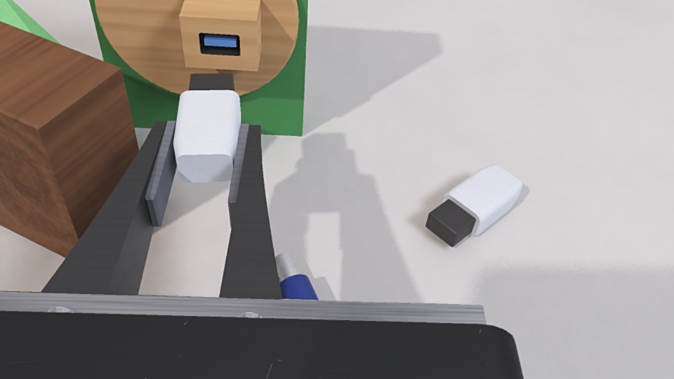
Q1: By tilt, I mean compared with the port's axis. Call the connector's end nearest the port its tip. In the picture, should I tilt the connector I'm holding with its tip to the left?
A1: No

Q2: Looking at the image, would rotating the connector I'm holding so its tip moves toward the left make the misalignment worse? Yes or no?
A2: Yes

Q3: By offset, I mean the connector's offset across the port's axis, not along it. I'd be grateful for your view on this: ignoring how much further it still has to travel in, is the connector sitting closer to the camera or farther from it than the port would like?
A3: farther

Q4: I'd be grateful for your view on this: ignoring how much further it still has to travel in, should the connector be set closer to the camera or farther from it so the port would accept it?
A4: closer

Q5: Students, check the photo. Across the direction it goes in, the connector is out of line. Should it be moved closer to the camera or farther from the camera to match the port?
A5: Closer

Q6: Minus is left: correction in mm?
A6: -1 mm

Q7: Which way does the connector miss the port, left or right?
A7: right
